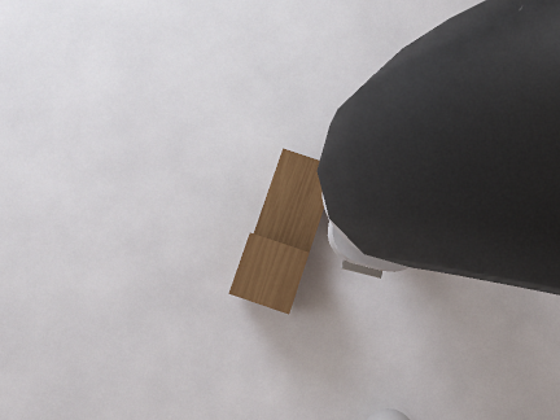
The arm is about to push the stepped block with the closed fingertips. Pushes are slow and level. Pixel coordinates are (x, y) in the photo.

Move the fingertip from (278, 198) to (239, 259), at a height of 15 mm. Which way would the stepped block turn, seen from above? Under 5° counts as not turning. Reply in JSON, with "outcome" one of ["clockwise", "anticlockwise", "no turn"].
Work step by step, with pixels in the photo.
In the photo, it goes mostly down.
The center of mass is at (280, 246).
The push's line passes left of the center of mass.
Pushing down, left of the center of mass, turns it counterclockwise.
Answer: {"outcome": "anticlockwise"}
